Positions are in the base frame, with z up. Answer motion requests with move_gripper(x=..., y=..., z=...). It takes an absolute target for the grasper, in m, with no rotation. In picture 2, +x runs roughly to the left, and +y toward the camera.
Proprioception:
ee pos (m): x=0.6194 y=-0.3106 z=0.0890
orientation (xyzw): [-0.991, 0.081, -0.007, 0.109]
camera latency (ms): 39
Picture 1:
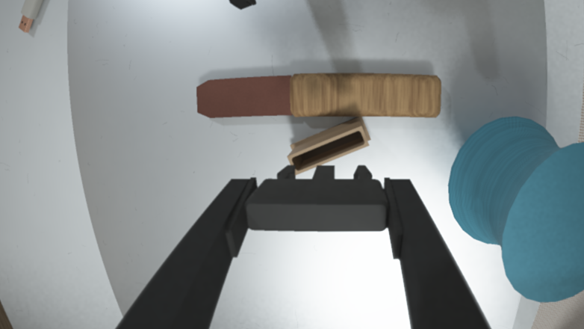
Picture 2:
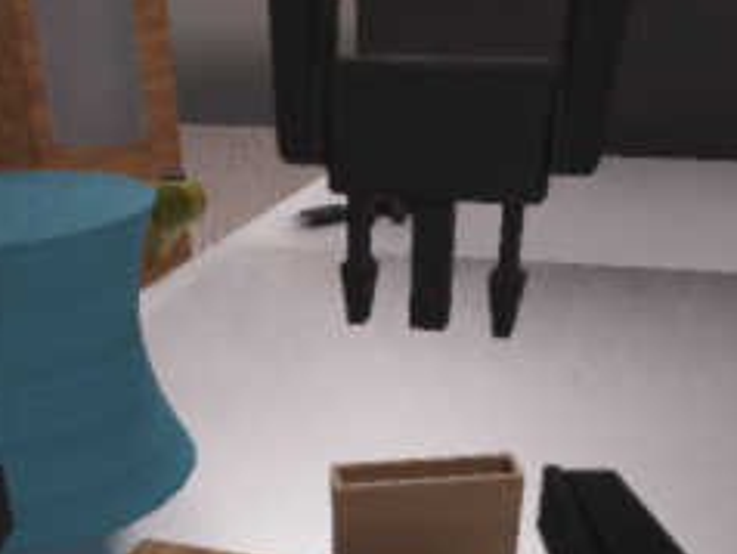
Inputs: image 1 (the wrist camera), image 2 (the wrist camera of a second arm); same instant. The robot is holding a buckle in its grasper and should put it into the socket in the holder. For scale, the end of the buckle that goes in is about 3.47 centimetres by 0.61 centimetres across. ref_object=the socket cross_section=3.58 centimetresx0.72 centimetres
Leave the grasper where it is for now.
move_gripper(x=0.6194, y=-0.3106, z=0.0890)
